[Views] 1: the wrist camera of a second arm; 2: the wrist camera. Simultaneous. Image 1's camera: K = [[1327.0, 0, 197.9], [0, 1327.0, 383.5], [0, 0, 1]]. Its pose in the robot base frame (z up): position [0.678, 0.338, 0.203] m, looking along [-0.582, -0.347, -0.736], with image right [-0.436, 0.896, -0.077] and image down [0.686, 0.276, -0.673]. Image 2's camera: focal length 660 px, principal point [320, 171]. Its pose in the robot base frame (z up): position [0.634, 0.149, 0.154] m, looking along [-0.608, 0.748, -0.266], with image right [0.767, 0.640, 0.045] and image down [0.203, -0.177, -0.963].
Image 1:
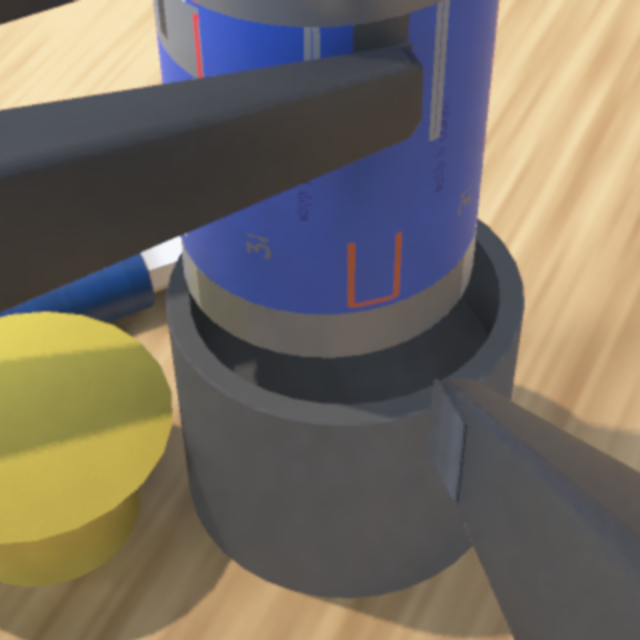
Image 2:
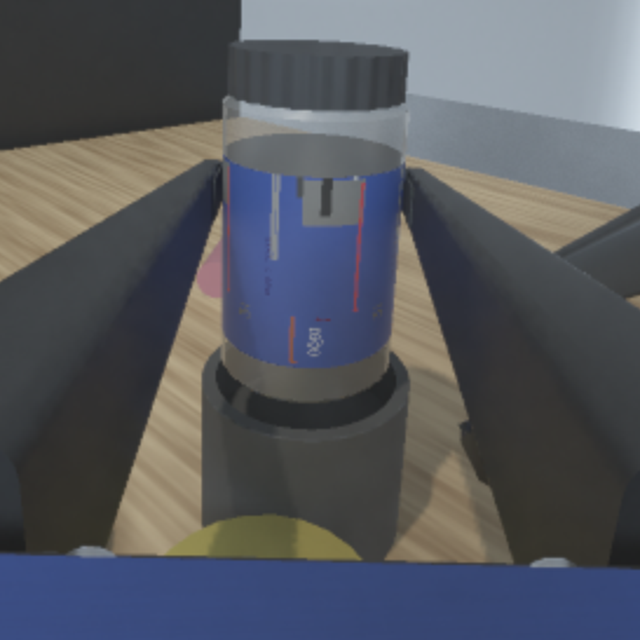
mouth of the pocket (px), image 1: [342, 288]
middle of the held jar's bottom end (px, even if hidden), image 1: [326, 262]
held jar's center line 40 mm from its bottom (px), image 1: [324, 53]
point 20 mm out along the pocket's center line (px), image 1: [343, 196]
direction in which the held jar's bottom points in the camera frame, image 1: [0.08, 0.67, 0.74]
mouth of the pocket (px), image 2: [306, 371]
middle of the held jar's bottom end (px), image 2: [305, 357]
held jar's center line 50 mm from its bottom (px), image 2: [312, 187]
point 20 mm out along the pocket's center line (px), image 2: [309, 308]
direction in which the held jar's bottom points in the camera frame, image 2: [-0.04, 0.96, 0.27]
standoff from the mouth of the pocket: 6 mm
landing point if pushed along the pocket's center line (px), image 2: [304, 377]
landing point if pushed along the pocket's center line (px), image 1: [326, 290]
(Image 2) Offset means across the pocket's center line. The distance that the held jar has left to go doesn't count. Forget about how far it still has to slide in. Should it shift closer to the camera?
No
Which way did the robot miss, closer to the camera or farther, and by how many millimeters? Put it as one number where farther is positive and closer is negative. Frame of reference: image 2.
-3 mm
